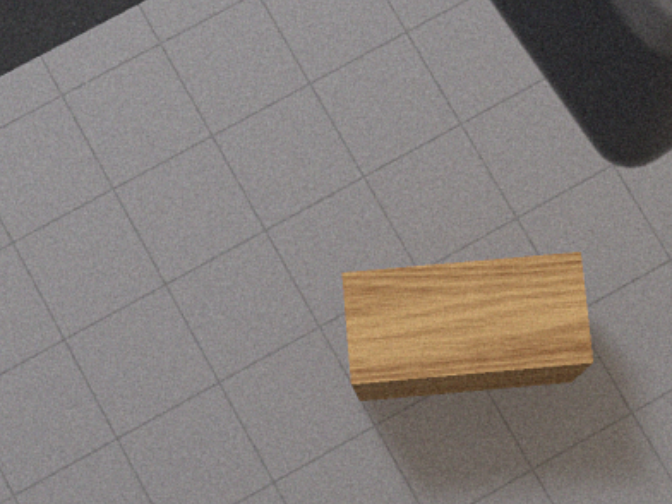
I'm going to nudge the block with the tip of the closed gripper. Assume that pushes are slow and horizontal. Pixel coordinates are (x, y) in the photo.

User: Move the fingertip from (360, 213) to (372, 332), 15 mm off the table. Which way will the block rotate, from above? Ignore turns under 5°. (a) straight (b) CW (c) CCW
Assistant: c
